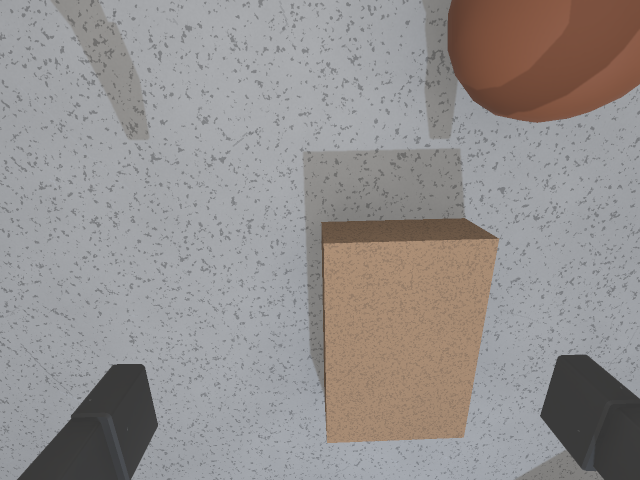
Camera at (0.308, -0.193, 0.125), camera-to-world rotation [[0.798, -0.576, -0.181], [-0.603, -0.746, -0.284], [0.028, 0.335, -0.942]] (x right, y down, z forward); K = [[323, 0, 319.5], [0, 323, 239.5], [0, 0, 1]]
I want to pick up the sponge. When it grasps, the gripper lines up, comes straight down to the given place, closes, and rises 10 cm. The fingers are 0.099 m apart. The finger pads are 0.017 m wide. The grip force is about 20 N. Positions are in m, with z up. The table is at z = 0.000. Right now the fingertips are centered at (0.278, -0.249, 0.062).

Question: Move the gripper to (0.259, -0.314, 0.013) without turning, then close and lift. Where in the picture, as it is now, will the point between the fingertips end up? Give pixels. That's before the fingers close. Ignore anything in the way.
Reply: (387, 415)

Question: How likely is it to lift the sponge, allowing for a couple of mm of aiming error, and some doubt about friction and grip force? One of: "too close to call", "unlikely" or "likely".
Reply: likely

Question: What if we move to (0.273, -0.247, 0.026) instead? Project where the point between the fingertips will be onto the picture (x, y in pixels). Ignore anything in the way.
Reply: (327, 317)

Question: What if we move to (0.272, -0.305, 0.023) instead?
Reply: (408, 407)

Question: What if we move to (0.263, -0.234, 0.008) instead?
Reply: (285, 282)

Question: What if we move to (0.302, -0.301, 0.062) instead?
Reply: (527, 463)

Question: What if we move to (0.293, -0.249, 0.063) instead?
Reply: (406, 362)

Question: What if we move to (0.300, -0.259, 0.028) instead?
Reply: (408, 302)

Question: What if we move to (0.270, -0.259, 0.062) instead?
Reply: (352, 429)
